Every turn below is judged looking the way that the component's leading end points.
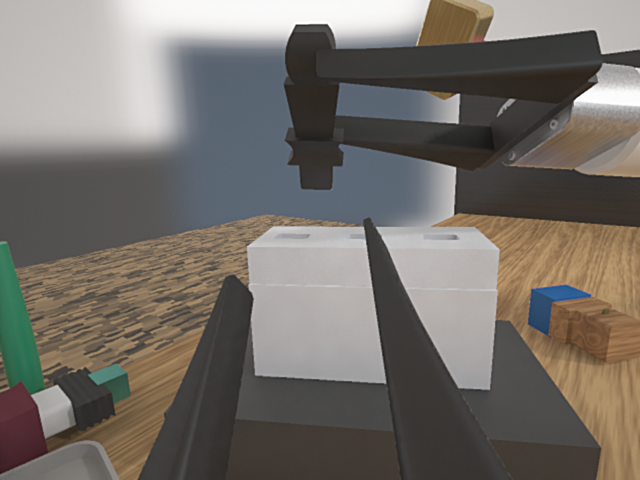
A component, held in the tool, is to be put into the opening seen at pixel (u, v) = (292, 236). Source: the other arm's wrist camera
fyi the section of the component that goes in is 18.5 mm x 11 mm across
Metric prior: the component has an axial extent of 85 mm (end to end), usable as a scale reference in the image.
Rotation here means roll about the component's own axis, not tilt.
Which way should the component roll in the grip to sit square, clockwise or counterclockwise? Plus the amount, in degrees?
25.5° counterclockwise
